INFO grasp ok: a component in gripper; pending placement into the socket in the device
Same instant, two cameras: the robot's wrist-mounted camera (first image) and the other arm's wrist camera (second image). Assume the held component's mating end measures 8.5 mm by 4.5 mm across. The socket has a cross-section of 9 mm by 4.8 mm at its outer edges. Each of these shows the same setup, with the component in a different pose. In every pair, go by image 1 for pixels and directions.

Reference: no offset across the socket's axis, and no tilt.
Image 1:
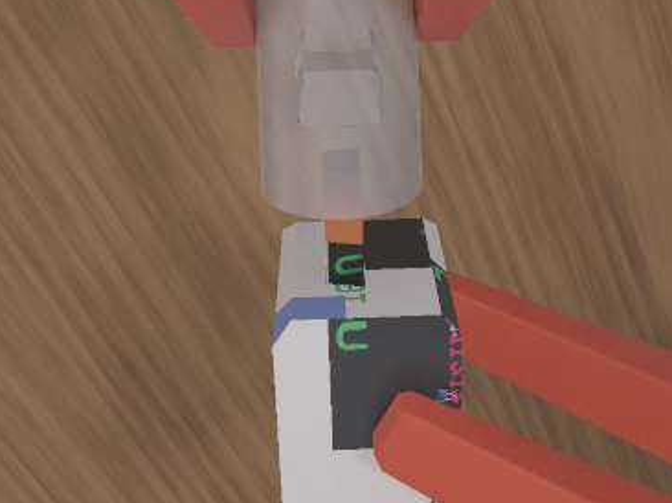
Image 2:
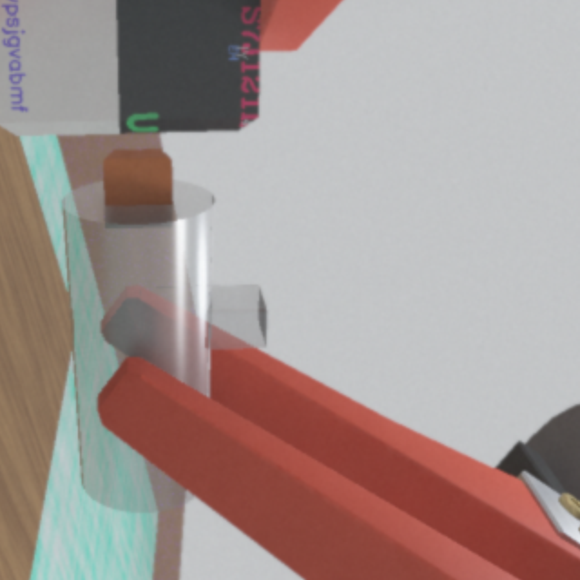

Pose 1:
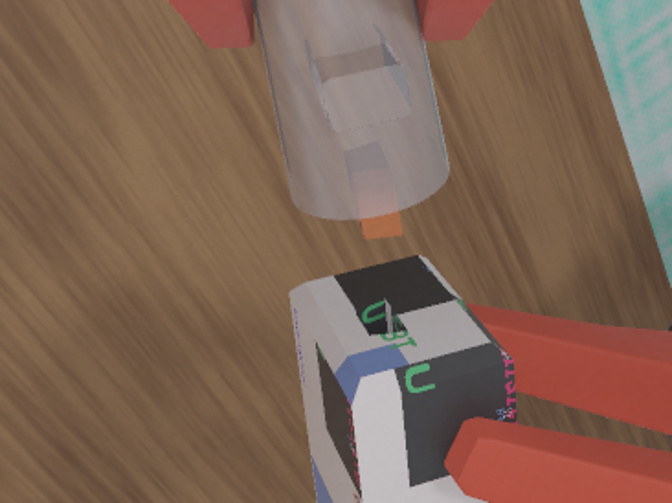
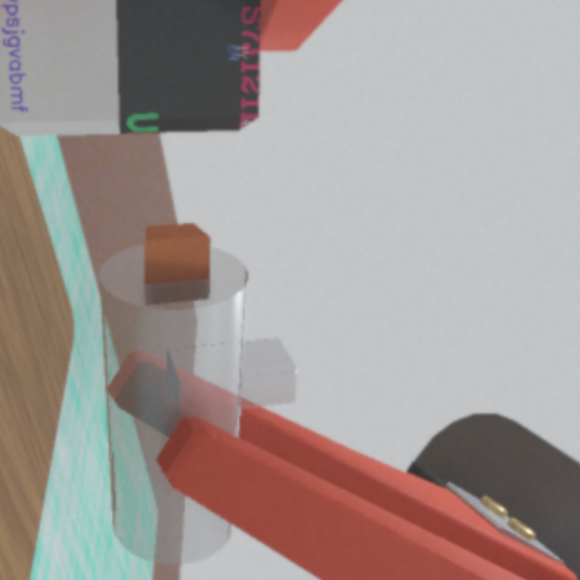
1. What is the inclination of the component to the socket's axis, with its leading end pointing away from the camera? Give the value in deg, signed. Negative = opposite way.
1
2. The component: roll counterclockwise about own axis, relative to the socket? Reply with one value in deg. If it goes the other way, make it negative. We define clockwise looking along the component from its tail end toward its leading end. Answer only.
-9
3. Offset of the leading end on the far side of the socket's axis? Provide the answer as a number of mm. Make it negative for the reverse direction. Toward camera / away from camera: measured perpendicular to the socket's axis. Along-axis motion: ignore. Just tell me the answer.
-4.3
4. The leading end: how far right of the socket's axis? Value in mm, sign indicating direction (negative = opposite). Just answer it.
1.1
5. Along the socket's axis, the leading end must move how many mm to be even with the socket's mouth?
15.7 mm

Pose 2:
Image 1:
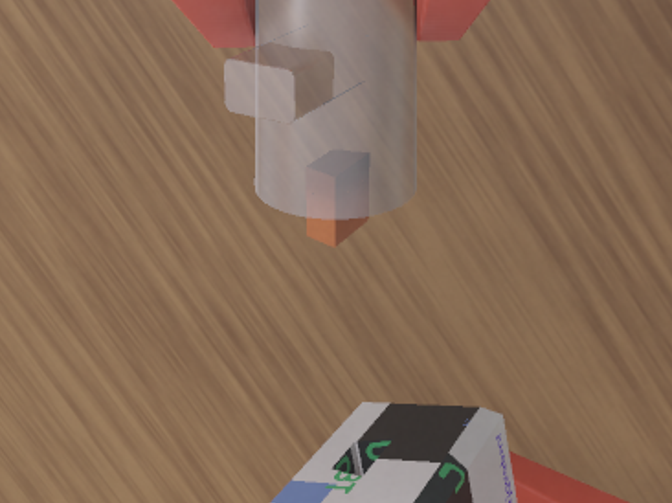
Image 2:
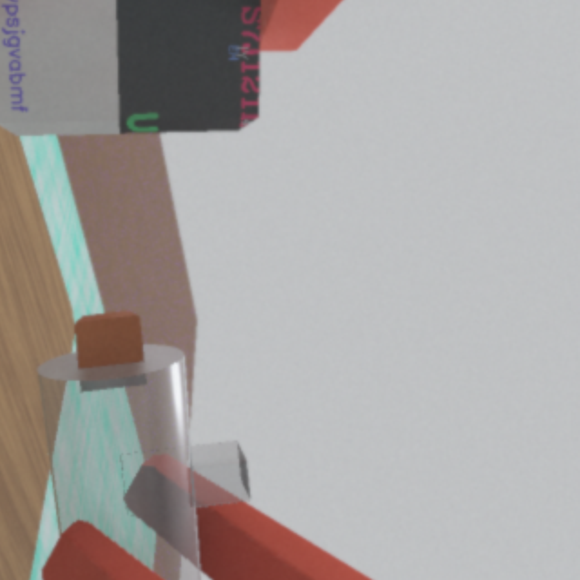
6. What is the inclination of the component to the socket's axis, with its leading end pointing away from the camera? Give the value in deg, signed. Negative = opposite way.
11
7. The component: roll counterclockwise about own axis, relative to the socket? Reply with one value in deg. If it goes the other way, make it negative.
-3
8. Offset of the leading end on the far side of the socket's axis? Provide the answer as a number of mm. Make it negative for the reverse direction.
3.9
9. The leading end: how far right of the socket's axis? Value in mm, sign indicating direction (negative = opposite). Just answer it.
2.1
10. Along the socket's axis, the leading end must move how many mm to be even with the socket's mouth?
27.2 mm

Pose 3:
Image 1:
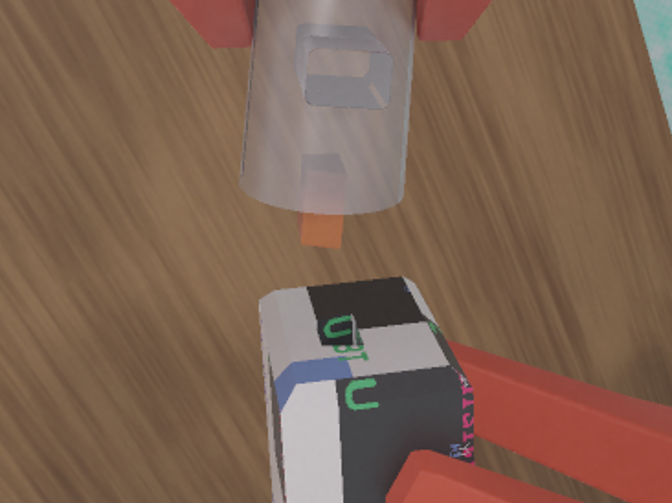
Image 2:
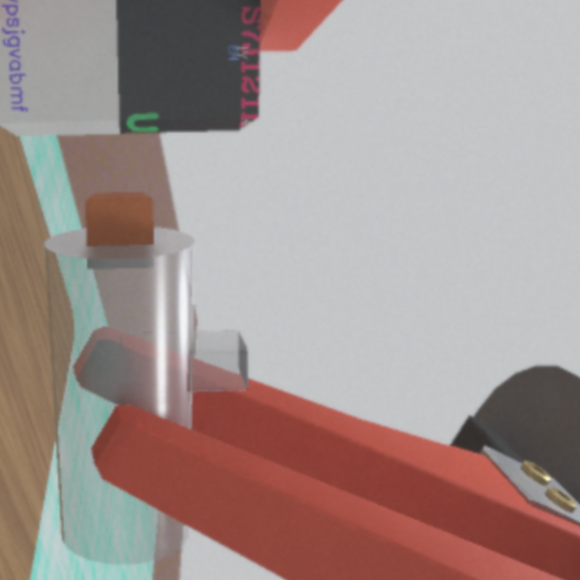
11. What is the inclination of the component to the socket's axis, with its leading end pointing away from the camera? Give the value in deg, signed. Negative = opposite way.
-1
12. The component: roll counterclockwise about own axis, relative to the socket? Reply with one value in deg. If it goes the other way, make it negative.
-2
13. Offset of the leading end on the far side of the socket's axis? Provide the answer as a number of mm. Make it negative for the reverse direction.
2.3
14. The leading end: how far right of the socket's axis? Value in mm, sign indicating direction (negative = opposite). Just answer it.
-1.8
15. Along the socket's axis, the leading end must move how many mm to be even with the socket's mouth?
11.2 mm

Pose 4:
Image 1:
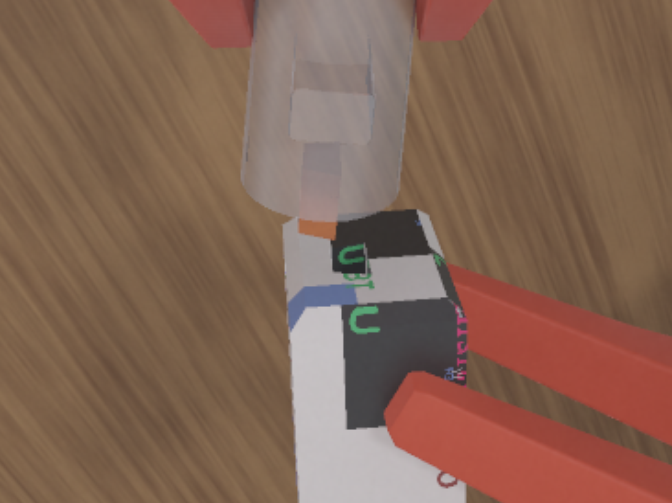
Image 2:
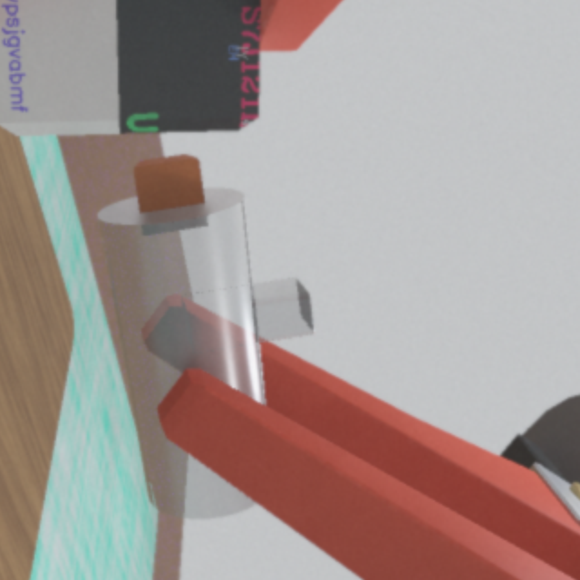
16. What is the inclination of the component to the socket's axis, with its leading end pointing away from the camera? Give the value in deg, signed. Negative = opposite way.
7
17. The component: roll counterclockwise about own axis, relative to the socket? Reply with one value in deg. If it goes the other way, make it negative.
-4
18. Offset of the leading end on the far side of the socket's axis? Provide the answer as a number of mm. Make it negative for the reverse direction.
-3.7
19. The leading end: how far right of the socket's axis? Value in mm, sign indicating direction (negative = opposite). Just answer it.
-4.0
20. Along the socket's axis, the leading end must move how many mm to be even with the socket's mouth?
7.4 mm
